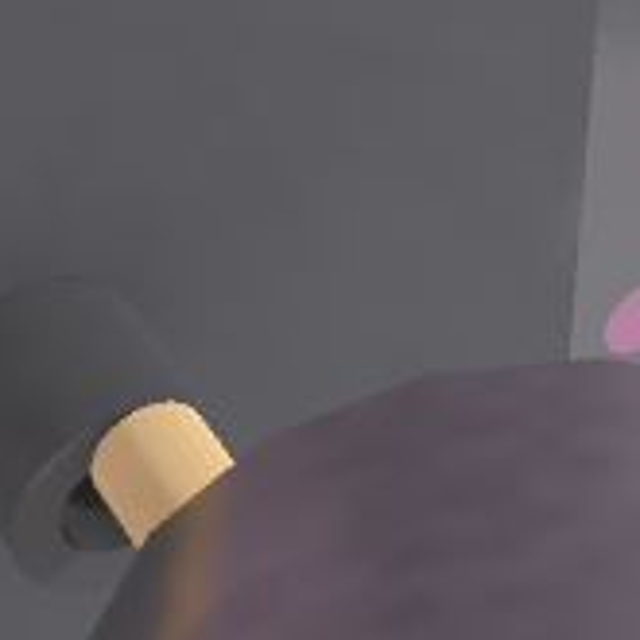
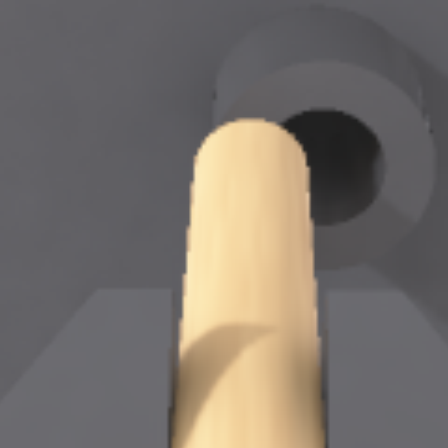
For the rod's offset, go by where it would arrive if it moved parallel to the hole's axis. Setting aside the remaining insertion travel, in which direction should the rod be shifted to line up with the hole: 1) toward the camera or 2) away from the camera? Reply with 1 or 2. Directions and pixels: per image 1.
2
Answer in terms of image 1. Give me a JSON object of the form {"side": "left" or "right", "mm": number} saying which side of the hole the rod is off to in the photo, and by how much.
{"side": "right", "mm": 3.0}
